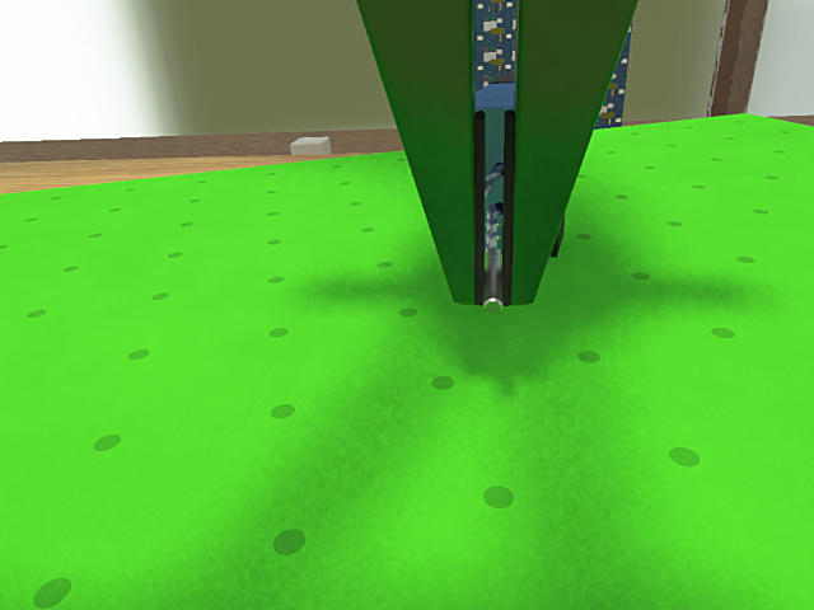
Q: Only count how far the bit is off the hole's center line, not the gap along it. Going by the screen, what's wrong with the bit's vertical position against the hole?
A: It's high
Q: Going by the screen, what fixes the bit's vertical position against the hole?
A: Bring it lower
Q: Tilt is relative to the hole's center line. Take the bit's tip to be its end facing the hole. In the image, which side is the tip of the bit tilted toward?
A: Left
